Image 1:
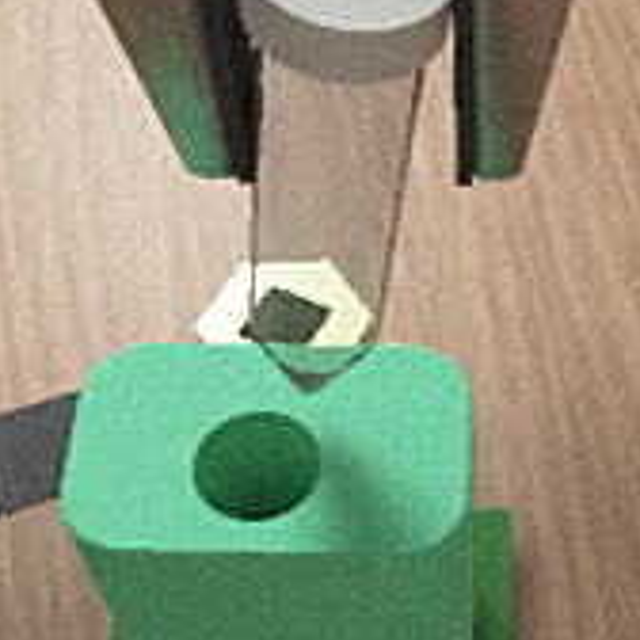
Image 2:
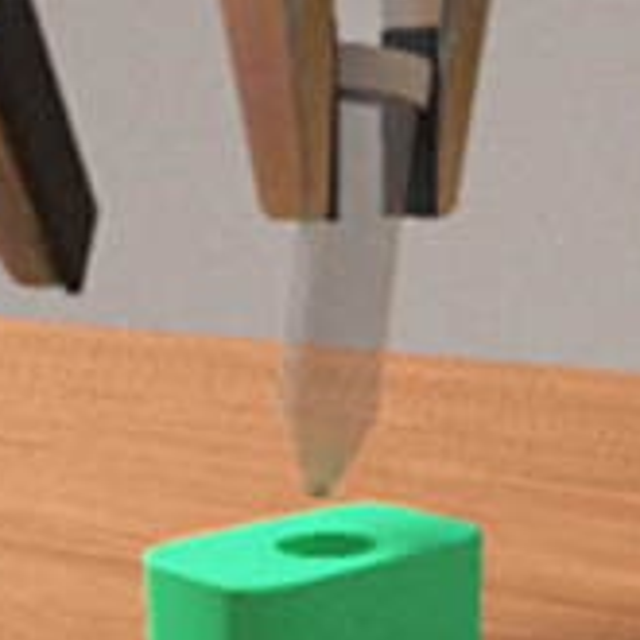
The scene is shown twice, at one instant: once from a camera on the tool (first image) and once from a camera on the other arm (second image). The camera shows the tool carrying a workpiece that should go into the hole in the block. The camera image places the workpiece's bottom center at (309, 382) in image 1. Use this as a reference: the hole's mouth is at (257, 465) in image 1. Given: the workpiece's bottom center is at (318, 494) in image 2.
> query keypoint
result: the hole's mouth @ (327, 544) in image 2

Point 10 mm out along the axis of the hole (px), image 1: (247, 425)
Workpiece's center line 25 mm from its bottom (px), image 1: (320, 270)
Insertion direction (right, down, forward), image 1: [0.00, 0.52, 0.85]
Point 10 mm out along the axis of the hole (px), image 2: (326, 486)
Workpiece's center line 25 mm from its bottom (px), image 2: (334, 350)
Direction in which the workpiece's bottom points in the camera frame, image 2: [-0.14, 0.97, 0.18]
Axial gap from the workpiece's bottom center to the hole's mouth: 5.9 mm
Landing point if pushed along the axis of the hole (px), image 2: (318, 527)
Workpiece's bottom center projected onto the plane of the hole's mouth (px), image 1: (313, 406)

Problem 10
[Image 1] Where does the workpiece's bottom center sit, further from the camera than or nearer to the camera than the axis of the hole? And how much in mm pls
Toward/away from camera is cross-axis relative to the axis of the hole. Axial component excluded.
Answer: 7.8 mm further

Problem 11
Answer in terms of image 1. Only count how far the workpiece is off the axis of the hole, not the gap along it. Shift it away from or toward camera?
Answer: Toward

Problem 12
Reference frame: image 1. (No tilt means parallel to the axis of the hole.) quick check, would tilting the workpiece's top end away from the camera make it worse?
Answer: no
